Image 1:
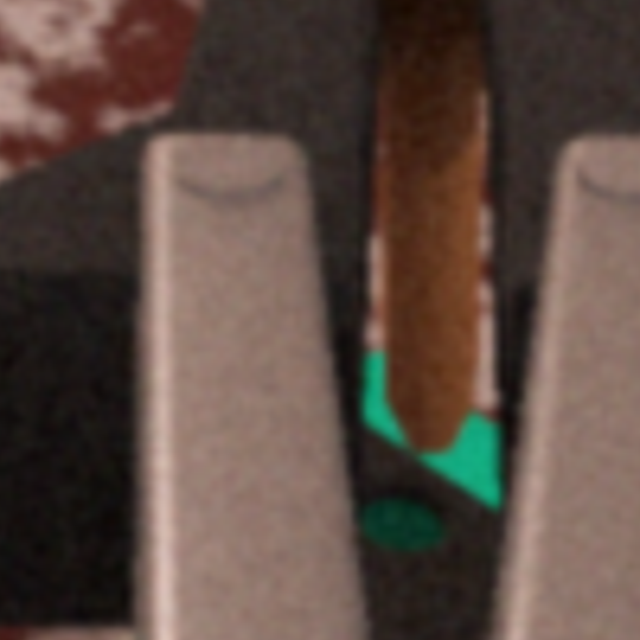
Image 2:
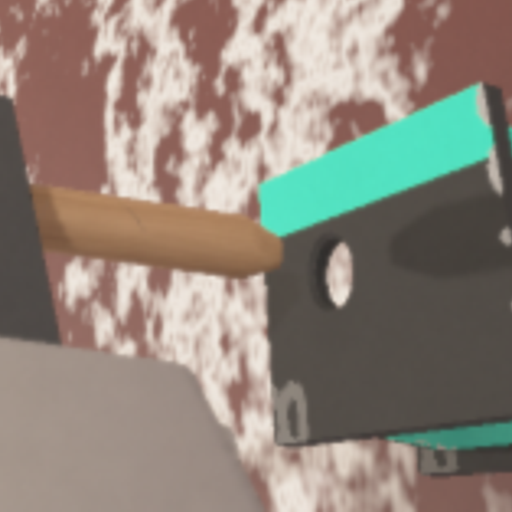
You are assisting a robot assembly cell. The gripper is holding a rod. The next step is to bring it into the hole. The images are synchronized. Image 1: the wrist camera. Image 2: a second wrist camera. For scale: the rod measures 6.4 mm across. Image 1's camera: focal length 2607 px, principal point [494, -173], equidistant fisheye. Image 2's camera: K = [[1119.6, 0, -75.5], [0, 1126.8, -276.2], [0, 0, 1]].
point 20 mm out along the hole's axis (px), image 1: [448, 289]
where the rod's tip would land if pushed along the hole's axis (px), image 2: [332, 265]
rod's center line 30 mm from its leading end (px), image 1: [432, 52]
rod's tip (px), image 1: [430, 440]
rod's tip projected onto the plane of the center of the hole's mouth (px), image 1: [415, 513]
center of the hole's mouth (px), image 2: [329, 271]
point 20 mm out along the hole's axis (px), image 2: [162, 232]
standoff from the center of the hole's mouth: 6.9 mm
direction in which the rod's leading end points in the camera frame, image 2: [0.98, 0.17, 0.06]
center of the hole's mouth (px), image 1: [402, 511]

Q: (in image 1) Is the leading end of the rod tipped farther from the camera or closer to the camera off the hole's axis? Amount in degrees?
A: closer, 4°
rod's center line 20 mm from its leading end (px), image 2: [93, 225]
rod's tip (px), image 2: [276, 251]

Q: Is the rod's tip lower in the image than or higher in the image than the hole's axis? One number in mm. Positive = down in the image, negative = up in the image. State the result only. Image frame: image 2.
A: -0.7
